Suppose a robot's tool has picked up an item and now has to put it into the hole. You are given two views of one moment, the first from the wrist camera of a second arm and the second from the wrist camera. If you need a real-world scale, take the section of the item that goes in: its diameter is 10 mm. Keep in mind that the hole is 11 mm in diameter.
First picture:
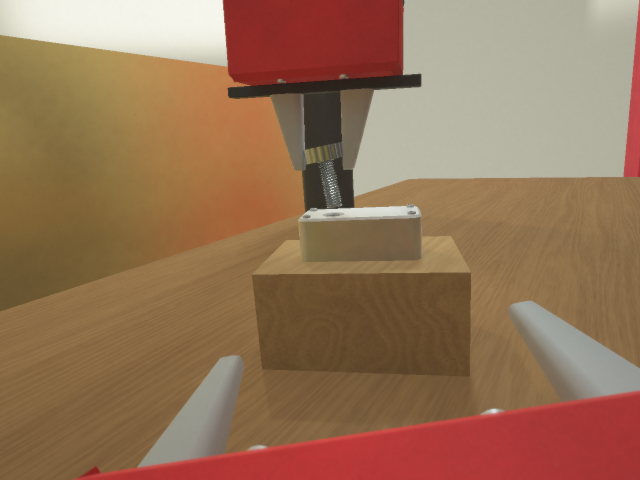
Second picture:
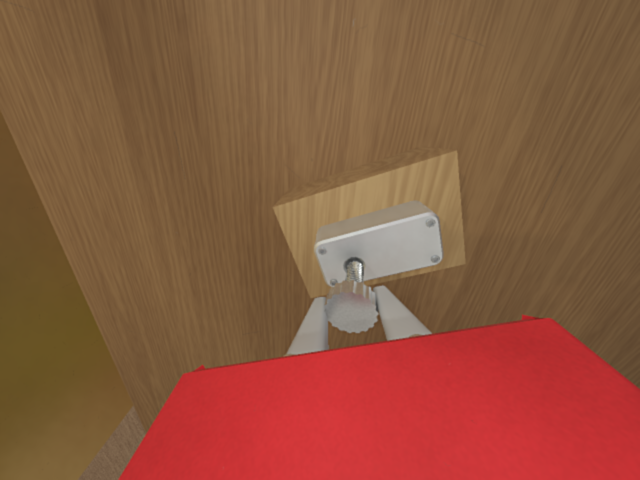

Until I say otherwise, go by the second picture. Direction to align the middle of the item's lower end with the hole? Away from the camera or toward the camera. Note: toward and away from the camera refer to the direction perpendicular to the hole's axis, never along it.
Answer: Away
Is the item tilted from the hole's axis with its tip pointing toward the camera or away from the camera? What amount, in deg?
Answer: 0°
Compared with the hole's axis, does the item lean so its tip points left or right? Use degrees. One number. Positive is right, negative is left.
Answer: +8
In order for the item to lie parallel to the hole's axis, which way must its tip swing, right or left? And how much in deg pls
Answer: 8° left
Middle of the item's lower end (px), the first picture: (334, 206)
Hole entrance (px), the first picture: (333, 214)
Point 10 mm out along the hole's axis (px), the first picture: (332, 198)
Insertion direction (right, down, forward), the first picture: [0.07, 0.97, 0.22]
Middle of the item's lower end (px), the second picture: (355, 268)
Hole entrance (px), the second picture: (354, 266)
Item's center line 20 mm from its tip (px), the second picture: (353, 289)
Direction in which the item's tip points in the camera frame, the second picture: [0.20, -0.44, 0.88]
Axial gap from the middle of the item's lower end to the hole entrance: 4.6 mm
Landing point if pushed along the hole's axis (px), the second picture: (355, 264)
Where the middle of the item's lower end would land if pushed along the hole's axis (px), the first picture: (335, 213)
